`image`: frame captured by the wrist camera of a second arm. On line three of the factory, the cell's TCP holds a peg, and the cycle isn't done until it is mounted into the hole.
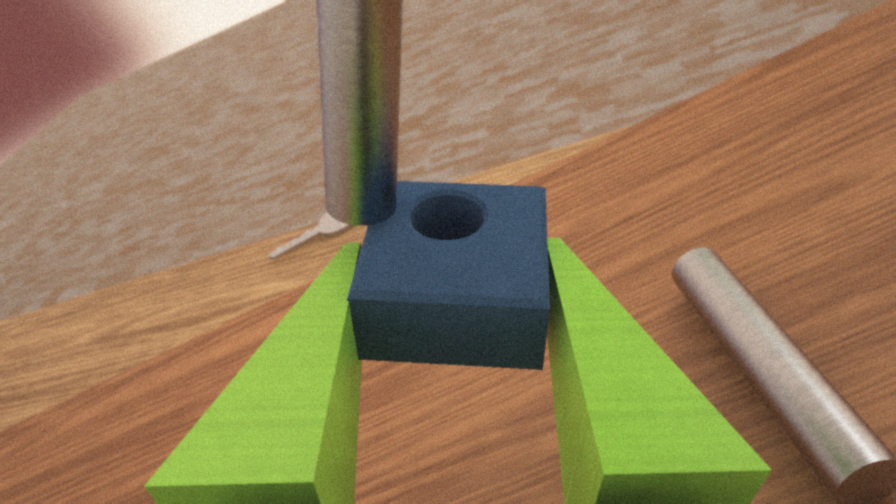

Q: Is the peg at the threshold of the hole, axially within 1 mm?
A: Yes
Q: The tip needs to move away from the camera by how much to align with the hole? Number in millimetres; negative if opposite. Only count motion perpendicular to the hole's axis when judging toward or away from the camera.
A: -4
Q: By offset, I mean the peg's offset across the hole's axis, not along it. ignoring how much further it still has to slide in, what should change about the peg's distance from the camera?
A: make it closer
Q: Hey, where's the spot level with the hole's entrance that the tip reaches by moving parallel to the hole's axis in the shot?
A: (361, 208)
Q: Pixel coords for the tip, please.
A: (361, 204)
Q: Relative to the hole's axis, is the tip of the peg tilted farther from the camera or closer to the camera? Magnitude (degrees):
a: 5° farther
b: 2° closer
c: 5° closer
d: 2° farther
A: b
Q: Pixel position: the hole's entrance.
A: (447, 213)
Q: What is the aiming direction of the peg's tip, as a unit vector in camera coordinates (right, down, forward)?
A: [-0.08, 0.78, 0.62]
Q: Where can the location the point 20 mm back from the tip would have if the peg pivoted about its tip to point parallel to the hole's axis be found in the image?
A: (350, 118)
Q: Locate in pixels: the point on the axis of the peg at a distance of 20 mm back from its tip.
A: (360, 116)
